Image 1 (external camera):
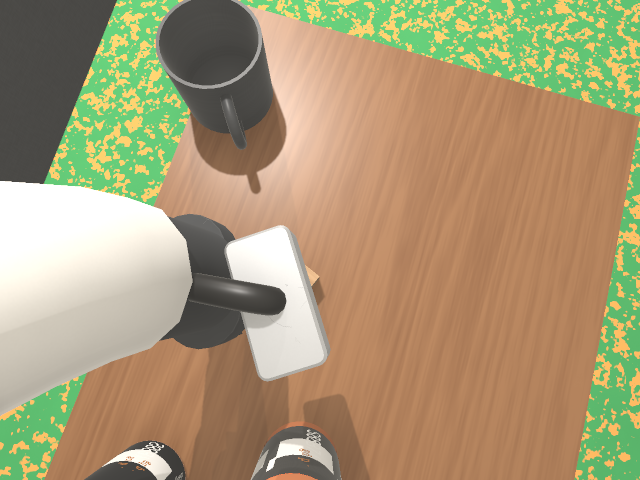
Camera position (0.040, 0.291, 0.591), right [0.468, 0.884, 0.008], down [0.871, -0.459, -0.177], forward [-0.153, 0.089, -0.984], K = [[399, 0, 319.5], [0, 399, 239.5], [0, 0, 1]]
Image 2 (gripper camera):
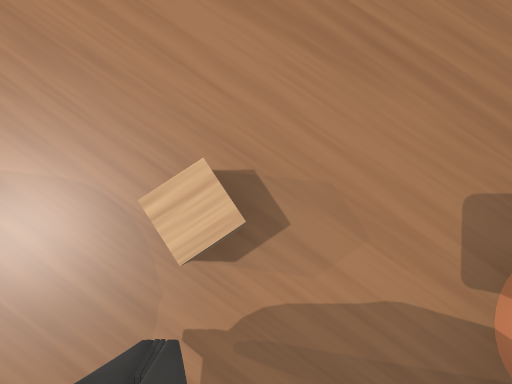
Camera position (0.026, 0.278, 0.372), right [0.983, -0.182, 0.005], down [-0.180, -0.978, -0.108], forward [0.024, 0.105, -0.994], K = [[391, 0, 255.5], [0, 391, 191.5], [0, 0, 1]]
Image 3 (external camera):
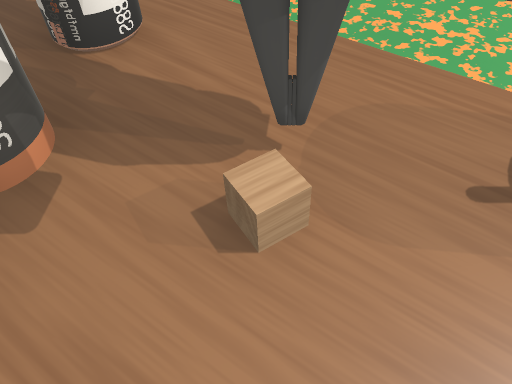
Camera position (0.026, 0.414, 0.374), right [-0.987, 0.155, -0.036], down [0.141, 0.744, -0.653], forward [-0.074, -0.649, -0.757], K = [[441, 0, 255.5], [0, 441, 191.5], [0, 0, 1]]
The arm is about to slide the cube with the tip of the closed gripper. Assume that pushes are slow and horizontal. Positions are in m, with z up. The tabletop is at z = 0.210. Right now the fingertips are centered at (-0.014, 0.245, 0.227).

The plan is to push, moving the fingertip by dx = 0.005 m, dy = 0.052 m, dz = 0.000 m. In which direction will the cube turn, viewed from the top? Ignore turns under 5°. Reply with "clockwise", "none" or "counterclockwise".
clockwise

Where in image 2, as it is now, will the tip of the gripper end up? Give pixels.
(151, 201)

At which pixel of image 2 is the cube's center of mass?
(197, 213)

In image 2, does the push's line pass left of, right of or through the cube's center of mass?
Left of it
